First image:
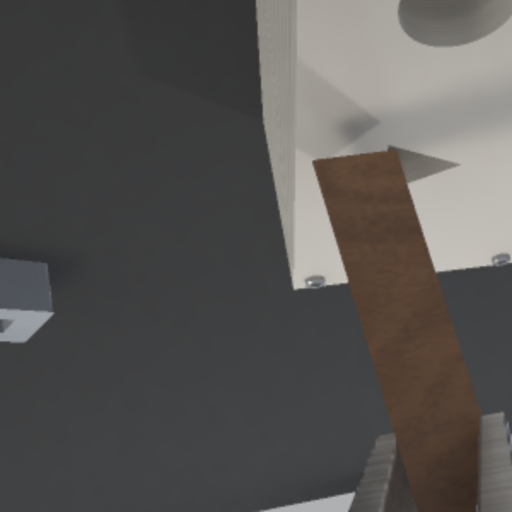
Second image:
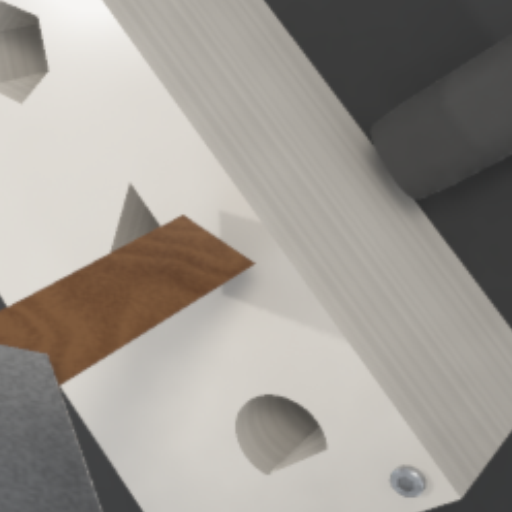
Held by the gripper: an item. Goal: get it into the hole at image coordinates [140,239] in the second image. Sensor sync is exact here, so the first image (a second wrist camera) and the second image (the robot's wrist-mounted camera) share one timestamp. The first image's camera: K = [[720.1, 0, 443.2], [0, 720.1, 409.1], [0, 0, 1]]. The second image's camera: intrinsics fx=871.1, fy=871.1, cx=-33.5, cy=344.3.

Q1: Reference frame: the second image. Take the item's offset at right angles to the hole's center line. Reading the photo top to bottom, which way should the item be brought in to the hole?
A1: Toward the top
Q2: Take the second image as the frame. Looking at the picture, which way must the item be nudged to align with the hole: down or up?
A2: Up
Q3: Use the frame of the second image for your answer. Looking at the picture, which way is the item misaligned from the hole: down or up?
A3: Down
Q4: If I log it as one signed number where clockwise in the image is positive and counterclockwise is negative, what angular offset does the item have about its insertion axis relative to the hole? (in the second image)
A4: -24°
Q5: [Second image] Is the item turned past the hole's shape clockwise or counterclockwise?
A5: counterclockwise
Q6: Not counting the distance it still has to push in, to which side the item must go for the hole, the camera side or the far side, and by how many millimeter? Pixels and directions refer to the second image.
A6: To the far side, 14.9 mm.
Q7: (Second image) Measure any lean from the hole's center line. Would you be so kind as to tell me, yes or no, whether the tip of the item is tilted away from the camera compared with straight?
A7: No
